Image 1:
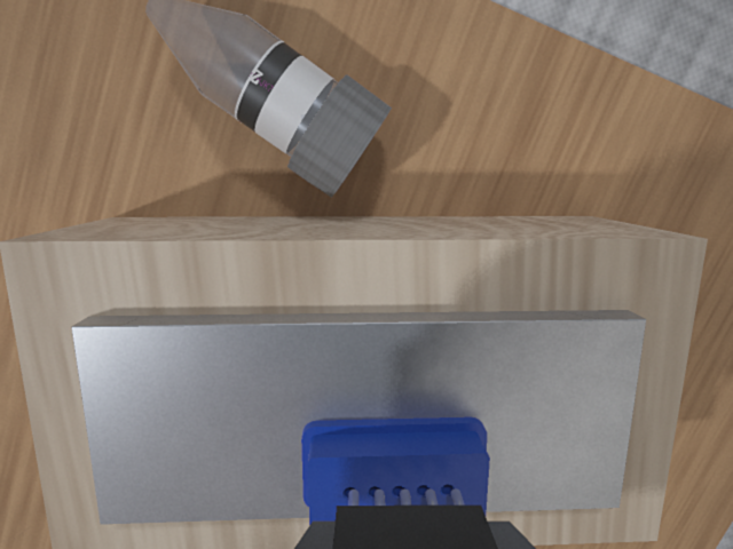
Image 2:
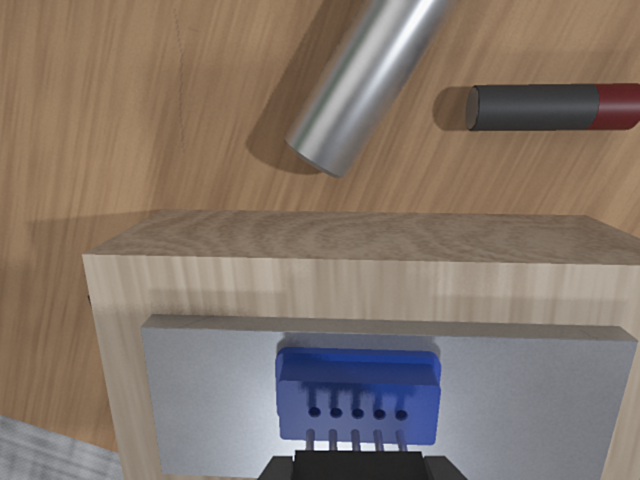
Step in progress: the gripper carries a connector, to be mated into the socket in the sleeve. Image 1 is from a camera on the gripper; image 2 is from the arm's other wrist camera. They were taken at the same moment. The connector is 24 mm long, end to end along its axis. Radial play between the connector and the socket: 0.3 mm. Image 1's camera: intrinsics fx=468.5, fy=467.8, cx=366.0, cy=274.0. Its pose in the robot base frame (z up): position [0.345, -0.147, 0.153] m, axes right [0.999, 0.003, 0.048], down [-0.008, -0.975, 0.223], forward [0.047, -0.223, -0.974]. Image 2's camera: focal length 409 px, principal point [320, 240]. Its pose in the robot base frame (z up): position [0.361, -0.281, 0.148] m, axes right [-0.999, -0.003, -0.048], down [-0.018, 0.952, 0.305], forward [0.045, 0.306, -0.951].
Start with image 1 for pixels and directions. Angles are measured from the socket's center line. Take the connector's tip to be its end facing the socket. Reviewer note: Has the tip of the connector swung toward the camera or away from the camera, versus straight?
The tip has swung 3° away from the camera.
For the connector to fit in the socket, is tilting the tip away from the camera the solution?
No
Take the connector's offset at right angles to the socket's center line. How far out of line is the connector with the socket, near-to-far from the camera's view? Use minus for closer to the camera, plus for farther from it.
-2.1 mm
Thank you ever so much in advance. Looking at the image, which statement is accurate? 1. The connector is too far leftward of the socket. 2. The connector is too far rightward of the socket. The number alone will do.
2
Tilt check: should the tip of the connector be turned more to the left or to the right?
left
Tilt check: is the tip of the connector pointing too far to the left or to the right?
right
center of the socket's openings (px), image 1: [399, 492]
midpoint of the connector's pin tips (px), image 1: [404, 493]
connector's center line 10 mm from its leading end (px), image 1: [409, 529]
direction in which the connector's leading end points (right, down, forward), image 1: [-0.01, -0.17, 0.99]
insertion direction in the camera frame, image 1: [-0.05, -0.22, 0.97]
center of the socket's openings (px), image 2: [357, 413]
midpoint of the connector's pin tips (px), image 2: [355, 432]
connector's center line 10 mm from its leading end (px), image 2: [358, 471]
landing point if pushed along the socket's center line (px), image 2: [354, 421]
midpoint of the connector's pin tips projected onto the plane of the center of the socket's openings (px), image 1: [402, 482]
